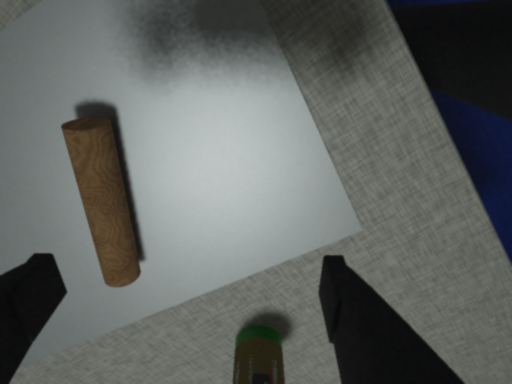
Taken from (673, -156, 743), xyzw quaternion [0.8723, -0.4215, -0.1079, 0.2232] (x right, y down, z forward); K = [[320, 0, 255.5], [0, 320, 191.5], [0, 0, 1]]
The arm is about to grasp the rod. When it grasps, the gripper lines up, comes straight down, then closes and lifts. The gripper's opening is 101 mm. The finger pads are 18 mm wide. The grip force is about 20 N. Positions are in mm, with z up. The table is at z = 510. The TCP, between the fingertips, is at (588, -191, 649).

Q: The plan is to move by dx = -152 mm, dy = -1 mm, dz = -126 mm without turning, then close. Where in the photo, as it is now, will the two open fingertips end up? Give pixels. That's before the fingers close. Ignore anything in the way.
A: (70, 275) and (181, 275)

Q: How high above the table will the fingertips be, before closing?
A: 13 mm

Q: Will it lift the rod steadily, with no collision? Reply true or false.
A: true

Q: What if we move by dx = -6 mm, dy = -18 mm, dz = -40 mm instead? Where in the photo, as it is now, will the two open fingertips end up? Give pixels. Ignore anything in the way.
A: (131, 242) and (323, 243)

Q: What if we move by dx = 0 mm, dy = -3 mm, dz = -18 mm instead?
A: (89, 248) and (318, 249)

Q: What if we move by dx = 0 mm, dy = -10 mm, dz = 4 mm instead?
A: (80, 293) and (340, 294)
